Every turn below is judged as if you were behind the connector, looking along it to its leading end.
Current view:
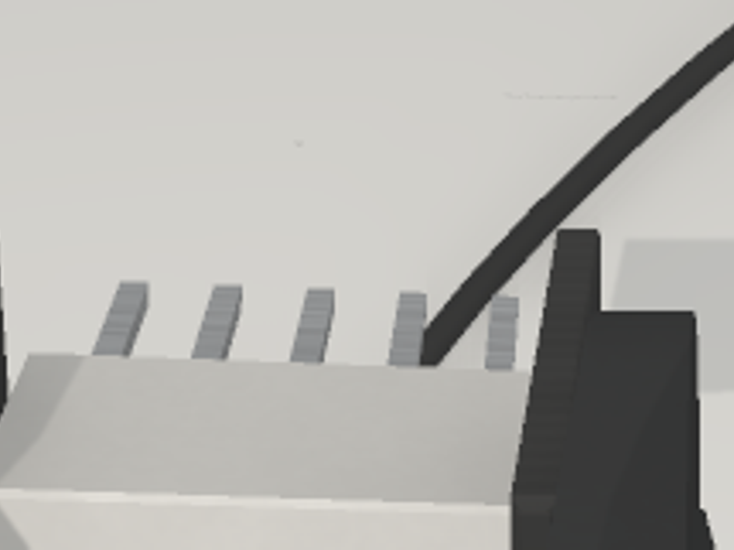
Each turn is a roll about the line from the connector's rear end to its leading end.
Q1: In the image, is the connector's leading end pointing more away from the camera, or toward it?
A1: away
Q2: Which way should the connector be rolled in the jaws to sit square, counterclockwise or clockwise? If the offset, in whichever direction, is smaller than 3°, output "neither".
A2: counterclockwise
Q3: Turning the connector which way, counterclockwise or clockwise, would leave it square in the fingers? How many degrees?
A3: counterclockwise, 4°
